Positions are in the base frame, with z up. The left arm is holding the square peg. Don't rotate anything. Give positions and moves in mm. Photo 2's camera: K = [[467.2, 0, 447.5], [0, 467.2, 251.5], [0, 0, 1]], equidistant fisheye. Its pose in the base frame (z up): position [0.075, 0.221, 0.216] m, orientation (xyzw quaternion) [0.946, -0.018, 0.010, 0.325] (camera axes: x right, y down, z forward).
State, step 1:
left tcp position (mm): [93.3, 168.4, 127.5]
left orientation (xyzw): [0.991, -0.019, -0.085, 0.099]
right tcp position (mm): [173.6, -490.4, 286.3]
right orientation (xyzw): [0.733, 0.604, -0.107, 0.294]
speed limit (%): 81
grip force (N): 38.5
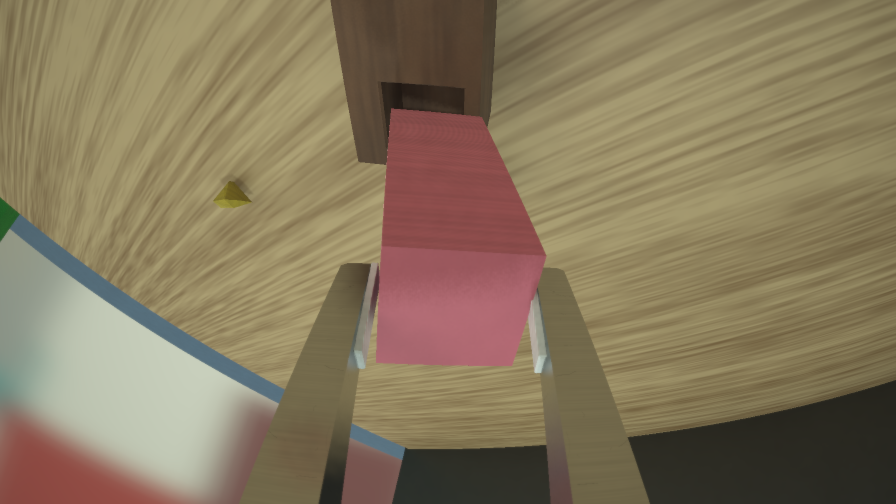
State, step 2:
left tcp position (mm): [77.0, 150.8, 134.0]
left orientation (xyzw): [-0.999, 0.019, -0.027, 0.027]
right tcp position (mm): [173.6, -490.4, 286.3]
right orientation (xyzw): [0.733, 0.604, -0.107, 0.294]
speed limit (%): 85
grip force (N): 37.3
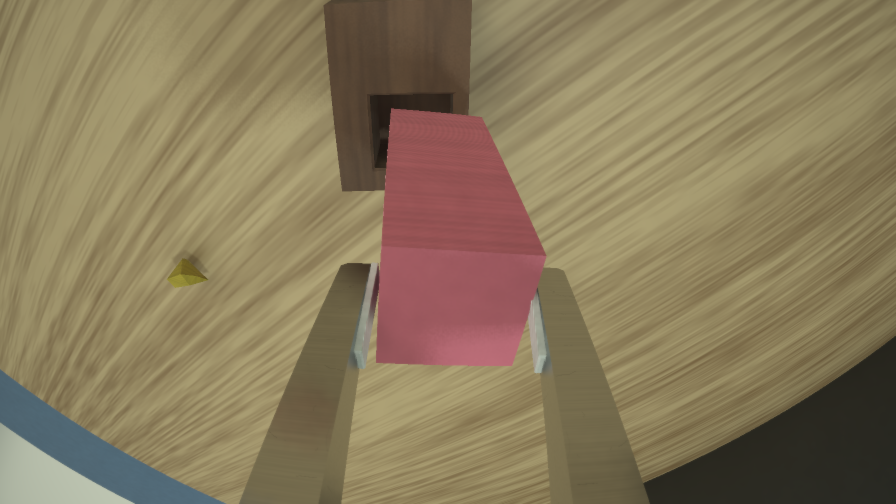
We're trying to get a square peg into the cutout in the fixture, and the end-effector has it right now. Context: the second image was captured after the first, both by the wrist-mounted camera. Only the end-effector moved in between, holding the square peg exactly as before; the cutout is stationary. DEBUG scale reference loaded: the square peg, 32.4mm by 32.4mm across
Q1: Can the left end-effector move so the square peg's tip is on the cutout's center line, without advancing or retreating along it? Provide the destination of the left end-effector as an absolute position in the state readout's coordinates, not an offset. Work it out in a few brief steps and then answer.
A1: Now at [77.0, 150.8, 134.0]
Move by [-7.9, 0.1, 0.0]
x: 77.0 - 7.9 = 69.1
y: 150.8 + 0.1 = 150.9
z: 134.0 + 0.0 = 134.0
Final answer: [69.1, 150.9, 134.0]

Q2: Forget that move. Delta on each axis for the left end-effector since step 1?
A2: [-16.3, -17.6, 6.5]
